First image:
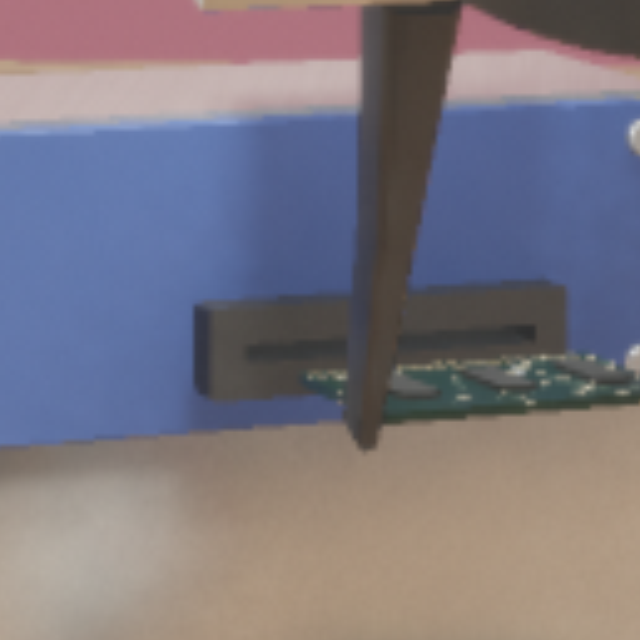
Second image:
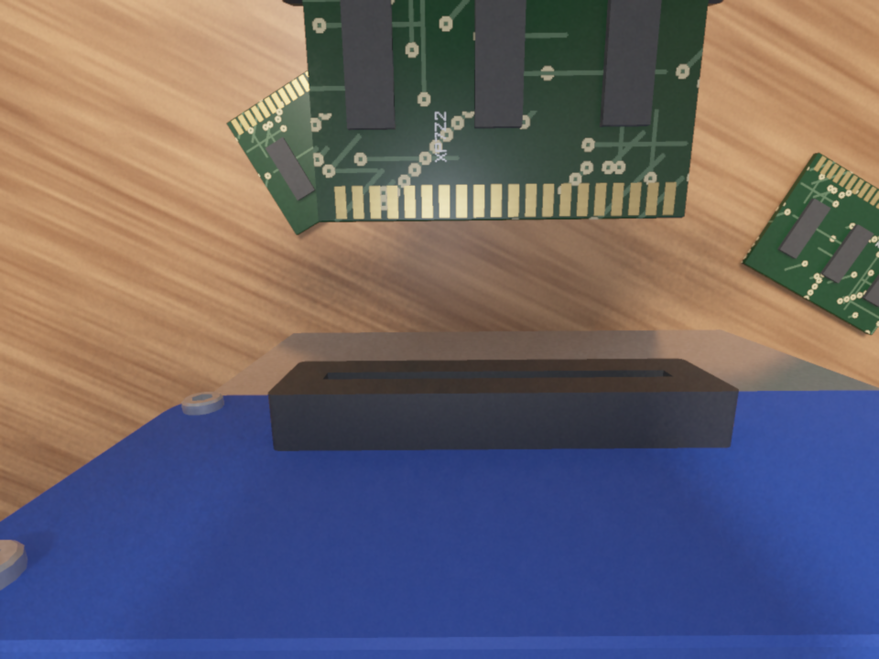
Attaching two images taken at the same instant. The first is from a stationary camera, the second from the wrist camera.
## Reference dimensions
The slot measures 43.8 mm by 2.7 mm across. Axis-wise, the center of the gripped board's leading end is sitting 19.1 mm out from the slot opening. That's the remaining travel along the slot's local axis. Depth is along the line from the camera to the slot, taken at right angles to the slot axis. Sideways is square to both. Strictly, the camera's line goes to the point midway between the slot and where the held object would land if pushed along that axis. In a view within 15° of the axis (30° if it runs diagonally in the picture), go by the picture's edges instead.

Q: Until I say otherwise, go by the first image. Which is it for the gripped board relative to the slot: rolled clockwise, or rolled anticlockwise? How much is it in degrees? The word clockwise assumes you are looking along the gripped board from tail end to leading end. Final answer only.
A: 0°
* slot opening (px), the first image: (392,343)
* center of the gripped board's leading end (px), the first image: (444,368)
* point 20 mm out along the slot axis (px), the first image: (447,367)
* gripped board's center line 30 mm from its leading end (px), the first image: (531,405)
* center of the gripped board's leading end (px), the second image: (500,220)
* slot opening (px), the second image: (496,374)
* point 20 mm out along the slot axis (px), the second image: (500,212)
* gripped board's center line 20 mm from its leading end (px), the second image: (503,30)
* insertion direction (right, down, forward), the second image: [0.01, 0.97, 0.22]
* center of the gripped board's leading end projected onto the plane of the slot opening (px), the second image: (497,374)
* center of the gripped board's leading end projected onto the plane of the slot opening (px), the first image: (392,345)
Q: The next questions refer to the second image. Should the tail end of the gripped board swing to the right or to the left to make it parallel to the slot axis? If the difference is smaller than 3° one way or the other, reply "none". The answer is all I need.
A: none
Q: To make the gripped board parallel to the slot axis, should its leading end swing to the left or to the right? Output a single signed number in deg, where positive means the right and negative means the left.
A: 0
